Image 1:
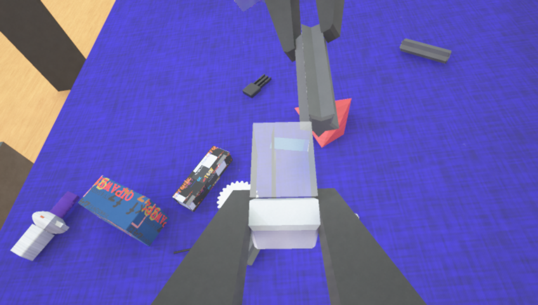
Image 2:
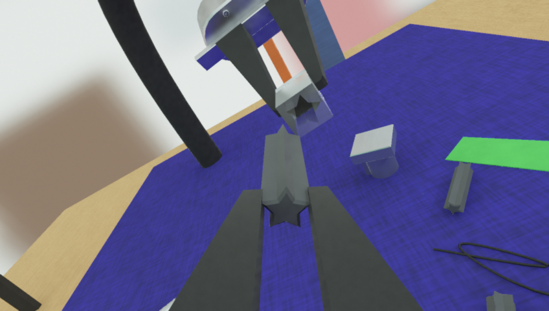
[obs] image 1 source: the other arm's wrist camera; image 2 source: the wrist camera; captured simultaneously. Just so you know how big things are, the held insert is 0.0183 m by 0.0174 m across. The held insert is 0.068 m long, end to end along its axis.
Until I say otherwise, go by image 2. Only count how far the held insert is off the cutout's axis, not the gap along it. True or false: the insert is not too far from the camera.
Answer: False

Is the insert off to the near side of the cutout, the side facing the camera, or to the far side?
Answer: far

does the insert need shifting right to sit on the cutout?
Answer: yes

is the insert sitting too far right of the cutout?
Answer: no

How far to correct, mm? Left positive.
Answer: -14.5 mm

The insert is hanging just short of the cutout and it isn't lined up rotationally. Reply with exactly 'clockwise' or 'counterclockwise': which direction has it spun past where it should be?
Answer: clockwise

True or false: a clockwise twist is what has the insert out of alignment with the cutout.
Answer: True

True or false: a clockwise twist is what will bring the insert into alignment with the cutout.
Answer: False
